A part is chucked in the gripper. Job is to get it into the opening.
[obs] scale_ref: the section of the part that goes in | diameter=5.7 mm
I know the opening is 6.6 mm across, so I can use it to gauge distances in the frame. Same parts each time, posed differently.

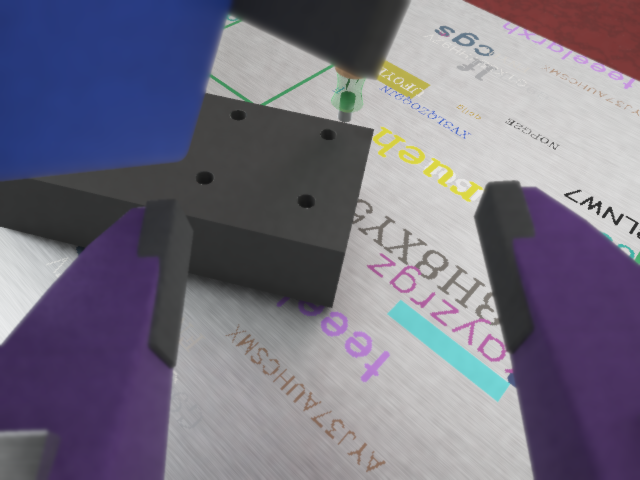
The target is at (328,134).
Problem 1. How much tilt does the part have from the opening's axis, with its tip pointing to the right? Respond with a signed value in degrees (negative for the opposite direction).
0
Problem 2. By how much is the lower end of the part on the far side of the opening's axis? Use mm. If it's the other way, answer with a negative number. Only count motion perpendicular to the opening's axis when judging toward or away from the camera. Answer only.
4.3
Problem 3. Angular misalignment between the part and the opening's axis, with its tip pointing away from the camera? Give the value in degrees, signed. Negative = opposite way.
0

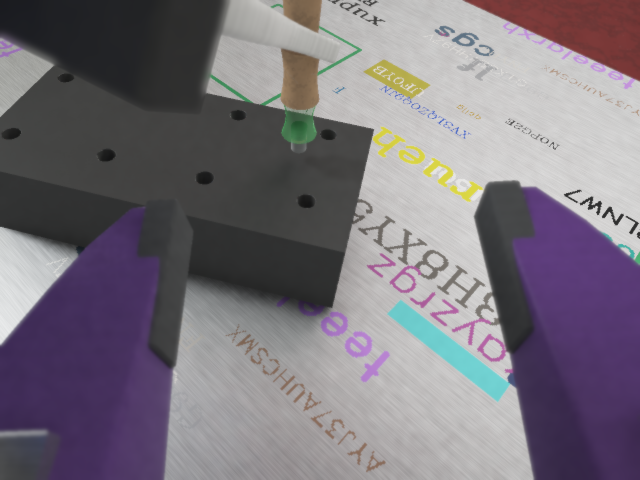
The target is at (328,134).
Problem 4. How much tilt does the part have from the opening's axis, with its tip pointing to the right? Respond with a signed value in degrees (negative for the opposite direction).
2
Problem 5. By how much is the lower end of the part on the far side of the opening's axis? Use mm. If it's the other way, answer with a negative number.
-15.5
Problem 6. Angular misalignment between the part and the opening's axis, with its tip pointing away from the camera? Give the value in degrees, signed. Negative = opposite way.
-1

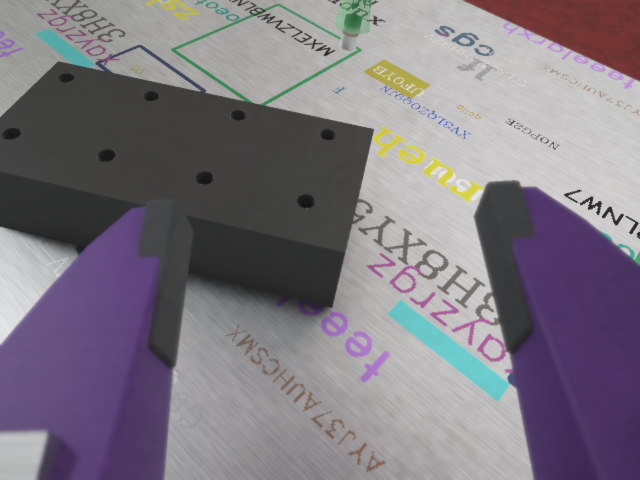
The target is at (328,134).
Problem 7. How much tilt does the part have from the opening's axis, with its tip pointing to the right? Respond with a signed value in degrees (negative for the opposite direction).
-4
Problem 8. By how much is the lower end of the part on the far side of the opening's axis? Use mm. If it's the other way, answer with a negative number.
4.6
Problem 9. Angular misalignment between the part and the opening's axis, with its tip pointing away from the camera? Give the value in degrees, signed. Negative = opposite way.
-7

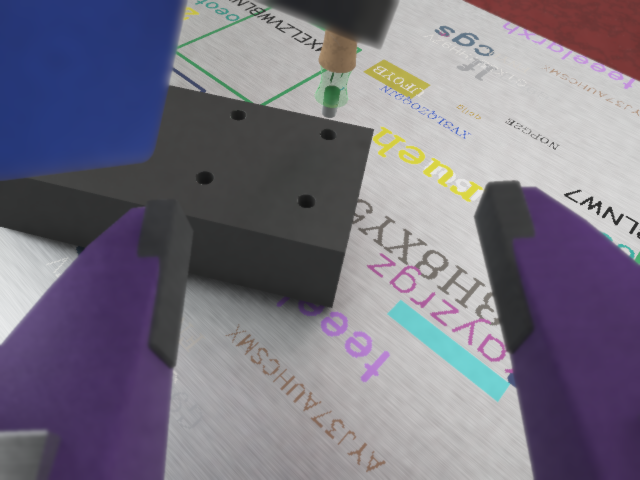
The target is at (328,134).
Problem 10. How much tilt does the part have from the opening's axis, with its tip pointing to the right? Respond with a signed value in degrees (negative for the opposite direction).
-1
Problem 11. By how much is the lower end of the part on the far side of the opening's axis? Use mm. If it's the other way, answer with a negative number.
-1.8
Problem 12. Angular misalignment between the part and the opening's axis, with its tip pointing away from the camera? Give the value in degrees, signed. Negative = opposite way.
1

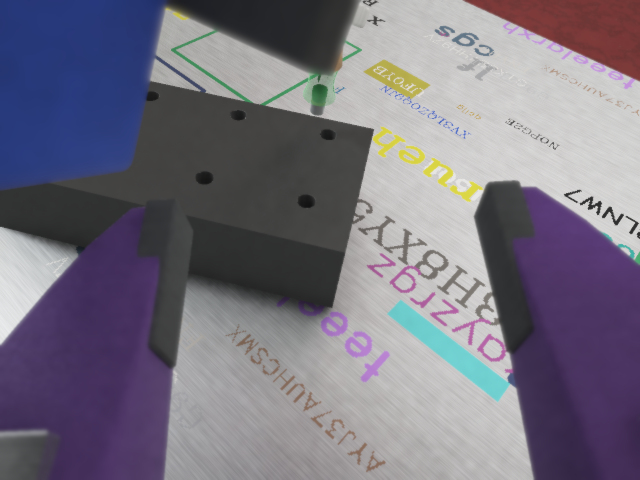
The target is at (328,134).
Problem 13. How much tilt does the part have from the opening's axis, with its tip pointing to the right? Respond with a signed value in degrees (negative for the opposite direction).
-2
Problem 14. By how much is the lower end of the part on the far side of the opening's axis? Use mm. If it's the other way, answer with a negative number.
2.5
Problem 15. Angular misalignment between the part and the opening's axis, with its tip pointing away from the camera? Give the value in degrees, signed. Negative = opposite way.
2

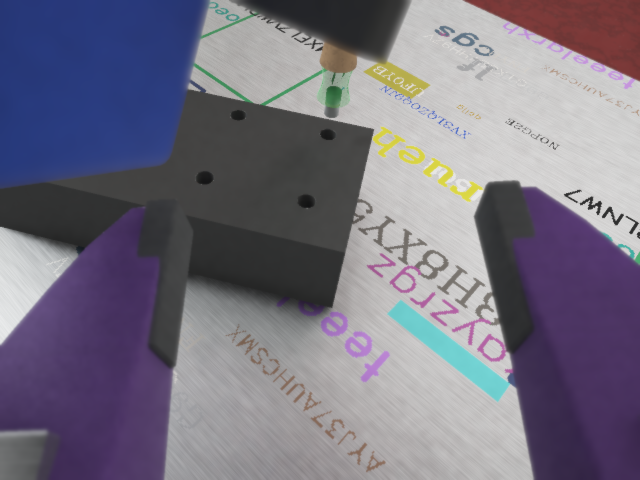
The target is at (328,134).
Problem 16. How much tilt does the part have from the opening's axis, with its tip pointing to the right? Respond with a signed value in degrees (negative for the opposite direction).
0
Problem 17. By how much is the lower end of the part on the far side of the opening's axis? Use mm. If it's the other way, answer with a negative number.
0.0
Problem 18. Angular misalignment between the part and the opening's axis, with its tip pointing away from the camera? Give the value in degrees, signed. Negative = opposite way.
0

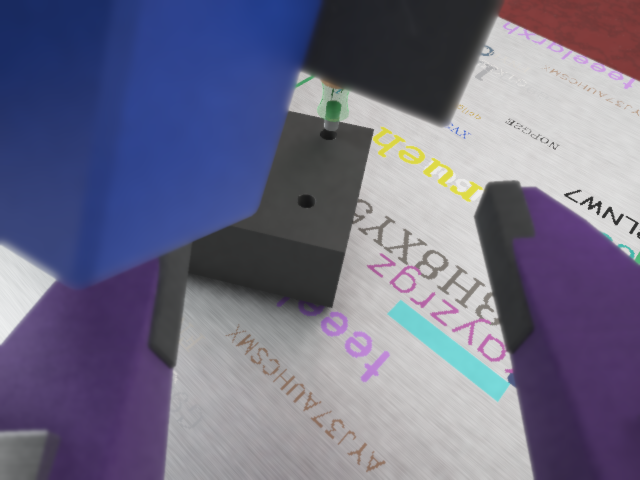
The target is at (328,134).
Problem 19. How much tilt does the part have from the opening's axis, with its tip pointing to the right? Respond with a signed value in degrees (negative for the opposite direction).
0
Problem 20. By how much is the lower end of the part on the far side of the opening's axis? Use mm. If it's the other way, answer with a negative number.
1.3
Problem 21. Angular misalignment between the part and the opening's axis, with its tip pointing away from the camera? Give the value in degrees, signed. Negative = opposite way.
0

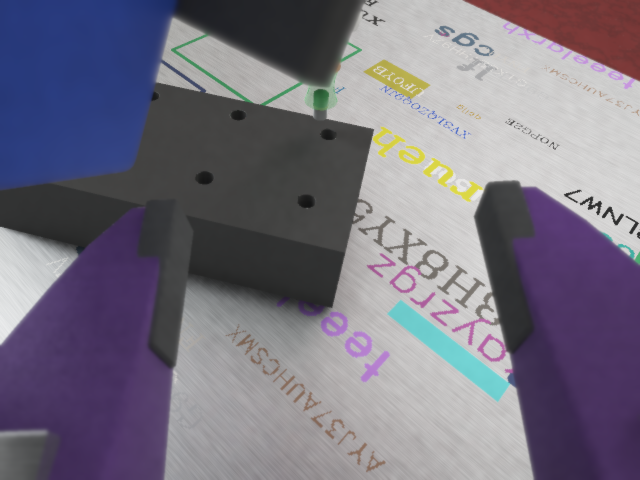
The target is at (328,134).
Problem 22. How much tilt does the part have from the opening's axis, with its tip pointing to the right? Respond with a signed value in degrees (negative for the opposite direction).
3
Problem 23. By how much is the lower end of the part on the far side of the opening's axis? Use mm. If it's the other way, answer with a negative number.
1.9
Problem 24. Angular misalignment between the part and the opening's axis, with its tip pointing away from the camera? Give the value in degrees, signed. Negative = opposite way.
-1
